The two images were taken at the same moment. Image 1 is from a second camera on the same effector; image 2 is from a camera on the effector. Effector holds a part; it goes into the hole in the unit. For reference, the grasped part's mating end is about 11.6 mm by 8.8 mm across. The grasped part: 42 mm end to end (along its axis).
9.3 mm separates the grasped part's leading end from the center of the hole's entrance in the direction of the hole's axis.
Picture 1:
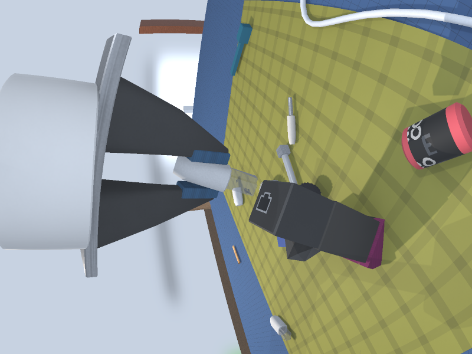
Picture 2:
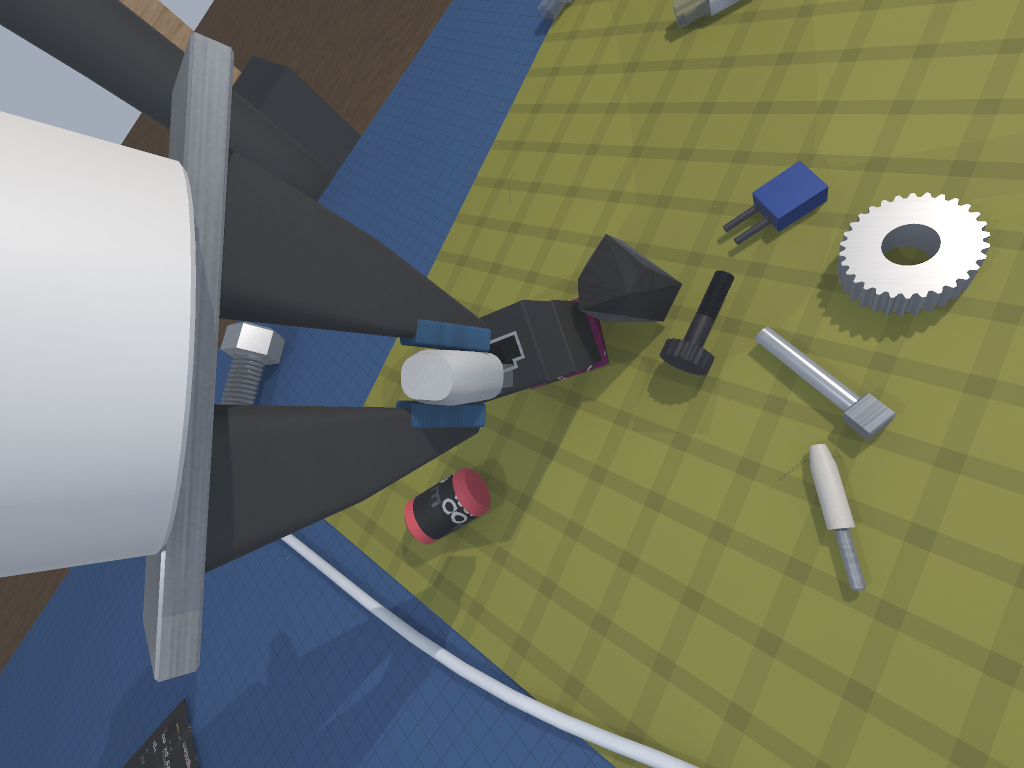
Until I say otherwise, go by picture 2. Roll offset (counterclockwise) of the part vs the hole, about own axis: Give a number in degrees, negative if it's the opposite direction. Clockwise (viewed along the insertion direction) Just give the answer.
-20

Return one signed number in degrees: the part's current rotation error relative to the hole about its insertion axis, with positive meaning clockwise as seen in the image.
20

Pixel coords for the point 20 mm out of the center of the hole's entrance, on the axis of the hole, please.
(472, 356)

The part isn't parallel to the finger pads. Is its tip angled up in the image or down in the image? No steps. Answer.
up

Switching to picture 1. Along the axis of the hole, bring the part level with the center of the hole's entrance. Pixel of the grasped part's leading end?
(268, 192)

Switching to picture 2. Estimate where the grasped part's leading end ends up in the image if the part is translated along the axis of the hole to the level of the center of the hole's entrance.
(507, 371)

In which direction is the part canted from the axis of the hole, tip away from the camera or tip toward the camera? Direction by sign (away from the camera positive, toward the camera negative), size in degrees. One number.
5

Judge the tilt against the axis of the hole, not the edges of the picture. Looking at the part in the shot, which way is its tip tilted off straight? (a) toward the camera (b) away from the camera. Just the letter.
b

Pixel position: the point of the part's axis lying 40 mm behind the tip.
(431, 377)

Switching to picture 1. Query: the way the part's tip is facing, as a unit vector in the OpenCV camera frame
[0.93, 0.29, 0.22]

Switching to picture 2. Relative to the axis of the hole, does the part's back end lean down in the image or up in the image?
up

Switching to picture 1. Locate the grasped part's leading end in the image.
(253, 186)

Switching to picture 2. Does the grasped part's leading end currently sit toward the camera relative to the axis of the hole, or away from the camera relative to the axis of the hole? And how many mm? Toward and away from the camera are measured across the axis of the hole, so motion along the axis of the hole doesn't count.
0 mm

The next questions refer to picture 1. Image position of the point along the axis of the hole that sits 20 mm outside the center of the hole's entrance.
(231, 191)

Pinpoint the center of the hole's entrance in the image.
(263, 203)

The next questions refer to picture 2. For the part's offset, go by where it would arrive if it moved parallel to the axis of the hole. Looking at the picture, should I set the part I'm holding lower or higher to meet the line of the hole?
higher

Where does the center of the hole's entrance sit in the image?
(501, 351)

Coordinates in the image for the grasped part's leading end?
(495, 374)

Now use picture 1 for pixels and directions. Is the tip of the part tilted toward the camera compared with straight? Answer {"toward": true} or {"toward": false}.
{"toward": true}

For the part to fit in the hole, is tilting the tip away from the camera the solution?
Yes
